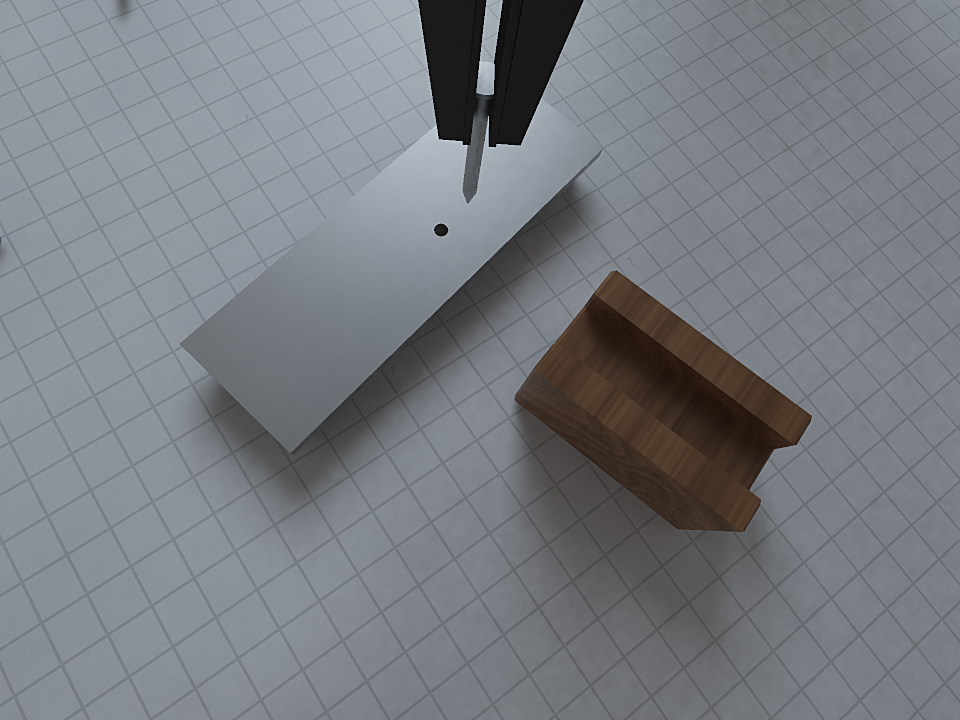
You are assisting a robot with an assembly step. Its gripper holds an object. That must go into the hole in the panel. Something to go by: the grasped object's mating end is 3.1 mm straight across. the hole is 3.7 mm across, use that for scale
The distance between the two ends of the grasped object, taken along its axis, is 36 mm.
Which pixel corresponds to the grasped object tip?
(467, 202)
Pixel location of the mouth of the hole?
(441, 230)
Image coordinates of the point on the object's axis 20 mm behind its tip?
(476, 142)
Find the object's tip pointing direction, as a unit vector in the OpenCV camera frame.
[-0.10, 0.30, 0.95]
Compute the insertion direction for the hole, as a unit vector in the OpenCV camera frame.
[-0.09, 0.27, 0.96]
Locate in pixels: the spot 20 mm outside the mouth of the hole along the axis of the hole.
(443, 187)
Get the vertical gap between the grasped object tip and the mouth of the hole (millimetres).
22.2
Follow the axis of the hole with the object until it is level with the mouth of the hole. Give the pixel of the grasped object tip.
(462, 248)
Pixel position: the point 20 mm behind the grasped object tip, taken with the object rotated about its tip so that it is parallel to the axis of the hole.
(474, 145)
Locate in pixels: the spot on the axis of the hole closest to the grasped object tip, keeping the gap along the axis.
(443, 181)
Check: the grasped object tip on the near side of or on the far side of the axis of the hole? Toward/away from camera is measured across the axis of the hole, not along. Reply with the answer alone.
Near side
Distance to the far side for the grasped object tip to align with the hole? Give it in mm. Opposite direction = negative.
4.8
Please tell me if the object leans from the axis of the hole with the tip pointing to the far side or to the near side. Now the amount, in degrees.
2 degrees to the near side
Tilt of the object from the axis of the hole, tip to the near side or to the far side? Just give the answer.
Near side
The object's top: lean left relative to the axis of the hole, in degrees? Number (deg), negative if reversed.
-1
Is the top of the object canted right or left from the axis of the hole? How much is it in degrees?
1 degree right
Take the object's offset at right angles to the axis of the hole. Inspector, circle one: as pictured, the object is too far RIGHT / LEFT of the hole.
Right
